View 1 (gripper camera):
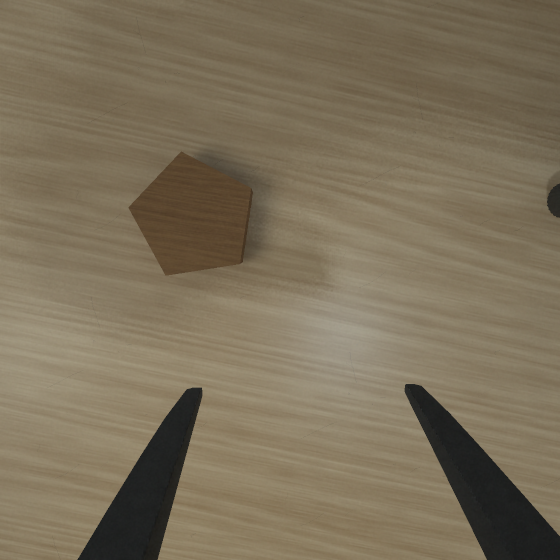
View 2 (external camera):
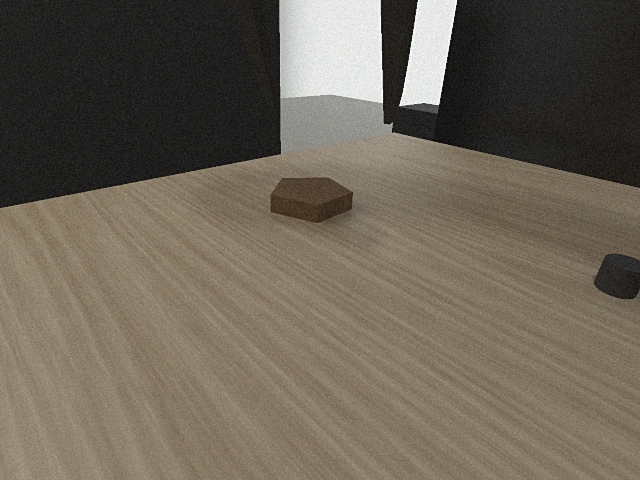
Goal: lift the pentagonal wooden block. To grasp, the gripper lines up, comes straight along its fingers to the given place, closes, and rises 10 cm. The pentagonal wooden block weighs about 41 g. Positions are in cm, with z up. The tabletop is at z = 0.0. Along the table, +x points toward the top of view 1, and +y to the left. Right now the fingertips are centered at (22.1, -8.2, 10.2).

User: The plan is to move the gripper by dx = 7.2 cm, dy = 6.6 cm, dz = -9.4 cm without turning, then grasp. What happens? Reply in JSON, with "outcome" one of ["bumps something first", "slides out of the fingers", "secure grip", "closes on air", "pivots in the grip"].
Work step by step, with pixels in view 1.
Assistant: Open fingertips: (129, 222) and (254, 220)
Their height above the table: 0.8 cm
Way in: clear.
The fingers overlap it by 1.0 cm from their tips.
Width at the pads: 6.9 cm
Once gripped, the pads press on it about 20° from head-on.
Weight: about 41 g
Center of mass: (196, 219)
The pads can hold that.
Answer: {"outcome": "secure grip"}

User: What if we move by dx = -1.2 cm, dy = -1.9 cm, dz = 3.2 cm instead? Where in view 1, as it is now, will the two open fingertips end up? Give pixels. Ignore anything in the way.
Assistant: (241, 472) and (502, 467)

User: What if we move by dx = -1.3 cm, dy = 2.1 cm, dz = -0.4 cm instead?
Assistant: (154, 415) and (348, 412)
